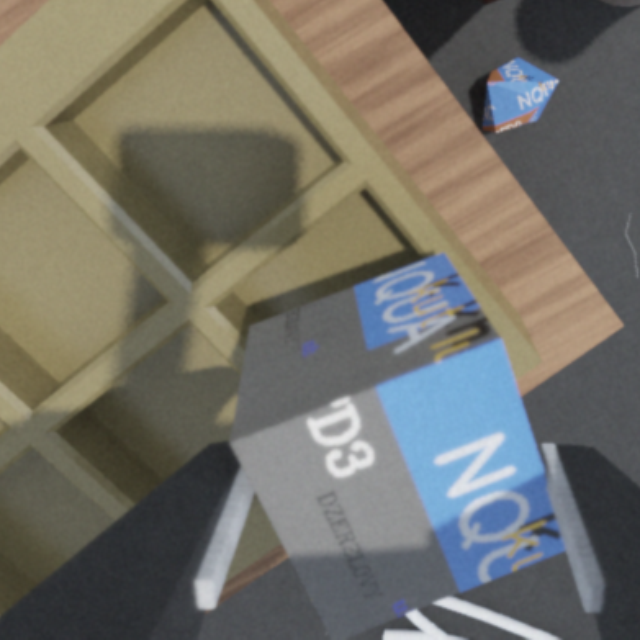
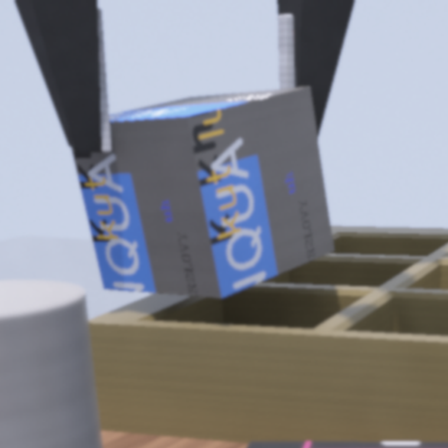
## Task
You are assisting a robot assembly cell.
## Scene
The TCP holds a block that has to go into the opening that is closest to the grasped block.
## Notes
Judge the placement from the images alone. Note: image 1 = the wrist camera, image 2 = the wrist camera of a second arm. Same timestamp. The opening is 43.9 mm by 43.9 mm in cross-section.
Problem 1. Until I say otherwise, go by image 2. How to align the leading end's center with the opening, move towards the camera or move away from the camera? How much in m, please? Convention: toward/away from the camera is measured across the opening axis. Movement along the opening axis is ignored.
Towards, 0.004 m
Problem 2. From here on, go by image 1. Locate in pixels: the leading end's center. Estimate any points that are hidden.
(381, 373)
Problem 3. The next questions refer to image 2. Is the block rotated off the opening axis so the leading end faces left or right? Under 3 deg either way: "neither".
Right
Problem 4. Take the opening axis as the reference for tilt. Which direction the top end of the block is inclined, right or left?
It is inclined to the left.
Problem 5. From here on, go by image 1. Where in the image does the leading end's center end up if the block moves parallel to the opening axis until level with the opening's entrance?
(382, 356)
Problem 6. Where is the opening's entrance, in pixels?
(351, 322)
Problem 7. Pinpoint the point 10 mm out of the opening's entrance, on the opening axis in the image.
(348, 341)
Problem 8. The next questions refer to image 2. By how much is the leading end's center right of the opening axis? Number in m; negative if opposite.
-0.010
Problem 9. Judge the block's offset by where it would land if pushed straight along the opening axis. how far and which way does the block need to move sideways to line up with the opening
10 mm right
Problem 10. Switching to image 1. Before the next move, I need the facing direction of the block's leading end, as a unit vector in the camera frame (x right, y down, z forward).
[-0.16, -0.30, 0.94]
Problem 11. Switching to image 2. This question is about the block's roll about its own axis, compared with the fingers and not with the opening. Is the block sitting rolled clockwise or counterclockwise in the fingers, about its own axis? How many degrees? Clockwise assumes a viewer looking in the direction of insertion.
Counterclockwise, 20 deg
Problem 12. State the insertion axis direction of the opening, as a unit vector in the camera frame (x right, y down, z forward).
[0.03, 0.95, 0.31]
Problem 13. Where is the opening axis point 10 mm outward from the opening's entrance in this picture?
(259, 266)
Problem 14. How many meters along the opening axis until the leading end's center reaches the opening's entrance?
0.009 m
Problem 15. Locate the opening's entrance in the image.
(261, 304)
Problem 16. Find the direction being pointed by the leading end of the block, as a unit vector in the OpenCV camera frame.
[0.14, 0.92, 0.36]
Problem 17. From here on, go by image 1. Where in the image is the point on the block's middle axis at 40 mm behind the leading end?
(410, 492)
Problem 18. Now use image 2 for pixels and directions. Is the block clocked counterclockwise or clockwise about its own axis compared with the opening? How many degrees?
Clockwise, 19 deg
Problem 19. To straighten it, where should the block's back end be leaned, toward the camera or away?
It should be leaned away from the camera.
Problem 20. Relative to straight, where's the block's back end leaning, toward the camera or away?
It's leaning toward the camera.
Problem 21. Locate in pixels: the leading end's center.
(220, 270)
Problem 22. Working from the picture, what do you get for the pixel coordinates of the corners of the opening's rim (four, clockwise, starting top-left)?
(144, 319), (221, 285), (367, 291), (309, 327)
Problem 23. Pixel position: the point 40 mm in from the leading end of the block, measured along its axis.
(190, 113)
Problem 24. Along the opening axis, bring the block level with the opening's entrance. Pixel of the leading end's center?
(222, 303)
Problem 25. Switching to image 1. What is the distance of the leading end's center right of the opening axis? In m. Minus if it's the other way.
0.008
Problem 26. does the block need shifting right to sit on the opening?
no
